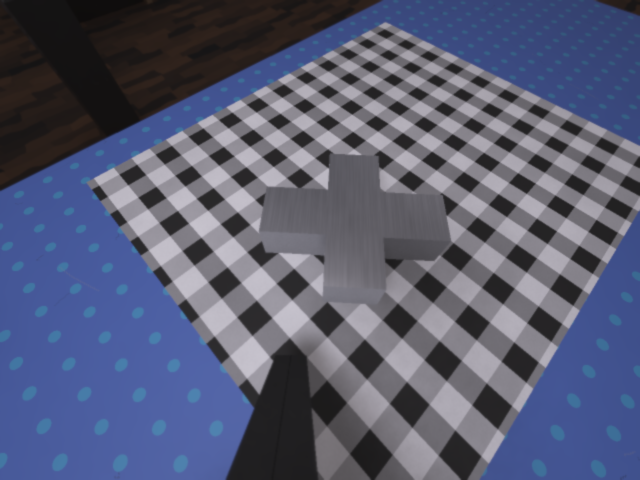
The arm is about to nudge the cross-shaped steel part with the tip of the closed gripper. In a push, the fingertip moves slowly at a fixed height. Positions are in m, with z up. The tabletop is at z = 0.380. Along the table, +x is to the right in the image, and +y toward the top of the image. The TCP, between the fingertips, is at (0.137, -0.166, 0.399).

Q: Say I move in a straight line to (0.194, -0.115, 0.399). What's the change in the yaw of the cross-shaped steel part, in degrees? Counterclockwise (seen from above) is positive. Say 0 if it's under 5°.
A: 27

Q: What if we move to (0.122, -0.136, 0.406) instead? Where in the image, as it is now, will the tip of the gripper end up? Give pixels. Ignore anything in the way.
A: (259, 288)
